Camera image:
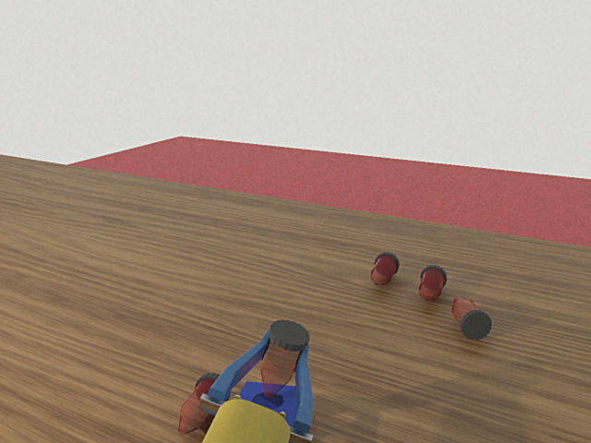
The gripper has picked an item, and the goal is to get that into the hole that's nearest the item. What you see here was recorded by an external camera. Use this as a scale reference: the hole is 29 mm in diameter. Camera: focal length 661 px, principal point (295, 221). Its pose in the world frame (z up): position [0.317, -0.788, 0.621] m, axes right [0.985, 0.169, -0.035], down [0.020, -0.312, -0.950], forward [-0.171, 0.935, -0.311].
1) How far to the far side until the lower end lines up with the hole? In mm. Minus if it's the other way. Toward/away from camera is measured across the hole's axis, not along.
-3

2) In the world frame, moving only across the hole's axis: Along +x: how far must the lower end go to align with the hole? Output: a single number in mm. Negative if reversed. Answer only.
0

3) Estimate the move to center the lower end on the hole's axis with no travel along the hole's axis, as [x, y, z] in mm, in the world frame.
[-0.1, -2.9, 0.0]

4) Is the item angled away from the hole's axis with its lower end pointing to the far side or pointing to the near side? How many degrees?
8.3 degrees to the far side

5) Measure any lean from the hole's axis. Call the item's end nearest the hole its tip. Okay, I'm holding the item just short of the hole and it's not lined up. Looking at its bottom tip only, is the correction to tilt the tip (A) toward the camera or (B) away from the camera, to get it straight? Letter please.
A

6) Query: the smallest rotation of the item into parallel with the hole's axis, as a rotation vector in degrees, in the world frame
[-4, -19, 0]

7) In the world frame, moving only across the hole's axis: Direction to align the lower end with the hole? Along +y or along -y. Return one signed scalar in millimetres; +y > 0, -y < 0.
-3

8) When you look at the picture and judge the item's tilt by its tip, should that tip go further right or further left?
The tip should go further right.

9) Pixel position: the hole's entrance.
(267, 400)

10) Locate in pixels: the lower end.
(268, 395)

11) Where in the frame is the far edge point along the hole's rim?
(267, 391)

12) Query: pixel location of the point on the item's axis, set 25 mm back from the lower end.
(276, 373)

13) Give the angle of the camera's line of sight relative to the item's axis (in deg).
51.3

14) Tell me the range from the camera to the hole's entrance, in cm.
61.0 cm

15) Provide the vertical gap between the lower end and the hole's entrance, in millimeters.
3

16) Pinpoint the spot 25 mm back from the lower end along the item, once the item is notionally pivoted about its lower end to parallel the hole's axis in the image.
(267, 370)

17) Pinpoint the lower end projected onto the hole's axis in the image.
(267, 397)

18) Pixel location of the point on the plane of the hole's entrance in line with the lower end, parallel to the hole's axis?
(268, 398)
